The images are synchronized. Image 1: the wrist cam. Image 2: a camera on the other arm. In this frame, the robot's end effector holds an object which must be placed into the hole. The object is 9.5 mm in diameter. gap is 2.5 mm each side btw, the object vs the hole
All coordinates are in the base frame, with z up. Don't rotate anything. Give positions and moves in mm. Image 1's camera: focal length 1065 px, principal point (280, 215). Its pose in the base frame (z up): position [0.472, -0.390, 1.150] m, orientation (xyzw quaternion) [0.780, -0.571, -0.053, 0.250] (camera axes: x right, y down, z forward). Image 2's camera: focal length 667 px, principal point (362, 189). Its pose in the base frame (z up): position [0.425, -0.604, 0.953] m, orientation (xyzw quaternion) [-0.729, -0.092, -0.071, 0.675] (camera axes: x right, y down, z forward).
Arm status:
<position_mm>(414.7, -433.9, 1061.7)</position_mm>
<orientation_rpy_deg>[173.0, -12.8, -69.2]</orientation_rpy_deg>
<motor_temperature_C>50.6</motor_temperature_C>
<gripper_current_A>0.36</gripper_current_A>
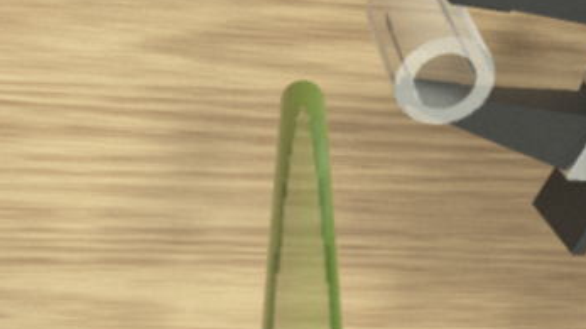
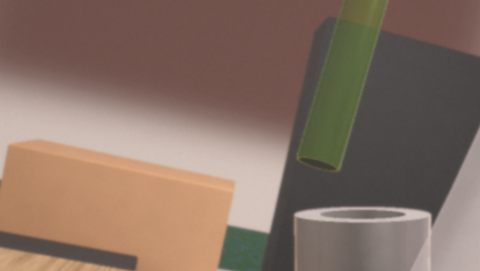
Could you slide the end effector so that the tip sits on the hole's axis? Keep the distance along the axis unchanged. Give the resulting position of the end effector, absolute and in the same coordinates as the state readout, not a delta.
(425.0, -464.6, 1064.1)
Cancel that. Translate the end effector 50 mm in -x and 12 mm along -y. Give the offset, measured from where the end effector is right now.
(-50.0, -12.0, 0.0)
